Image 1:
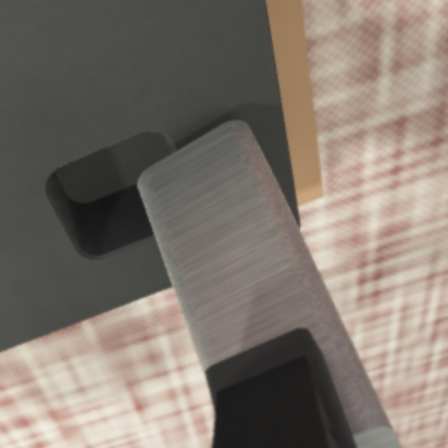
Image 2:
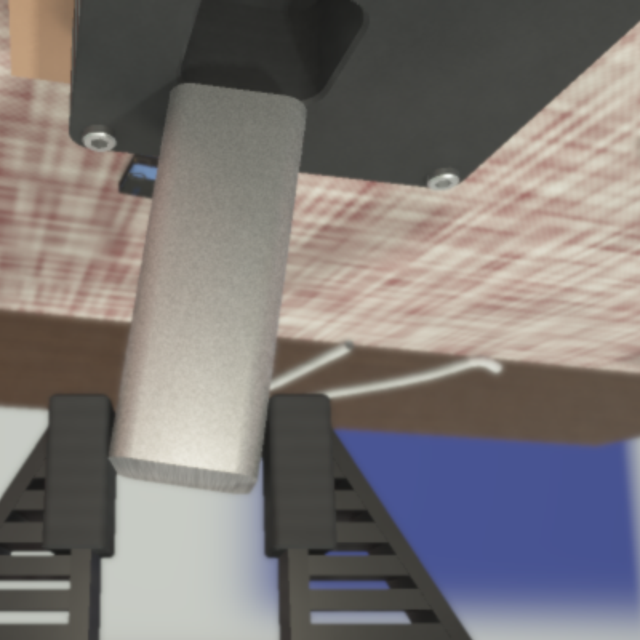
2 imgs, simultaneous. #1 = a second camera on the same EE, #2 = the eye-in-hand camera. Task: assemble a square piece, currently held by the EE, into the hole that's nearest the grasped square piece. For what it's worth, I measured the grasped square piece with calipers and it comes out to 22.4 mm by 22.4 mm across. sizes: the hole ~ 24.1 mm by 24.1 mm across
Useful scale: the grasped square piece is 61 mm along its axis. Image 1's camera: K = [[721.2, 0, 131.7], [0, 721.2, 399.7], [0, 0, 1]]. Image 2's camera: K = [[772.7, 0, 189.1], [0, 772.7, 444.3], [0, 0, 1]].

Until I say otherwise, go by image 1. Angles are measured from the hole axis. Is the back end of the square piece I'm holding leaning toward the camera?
No.

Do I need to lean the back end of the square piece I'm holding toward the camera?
Yes.

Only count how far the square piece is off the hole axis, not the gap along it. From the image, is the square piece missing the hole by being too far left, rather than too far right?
No

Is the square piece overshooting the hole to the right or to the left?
right

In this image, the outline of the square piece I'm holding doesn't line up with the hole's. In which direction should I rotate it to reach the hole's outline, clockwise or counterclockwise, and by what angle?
Clockwise, 11.8°.

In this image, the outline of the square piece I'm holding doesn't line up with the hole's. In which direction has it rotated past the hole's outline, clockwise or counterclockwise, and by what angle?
Counterclockwise, 11.8°.

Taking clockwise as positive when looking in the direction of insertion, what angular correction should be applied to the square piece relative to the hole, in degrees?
11.8°
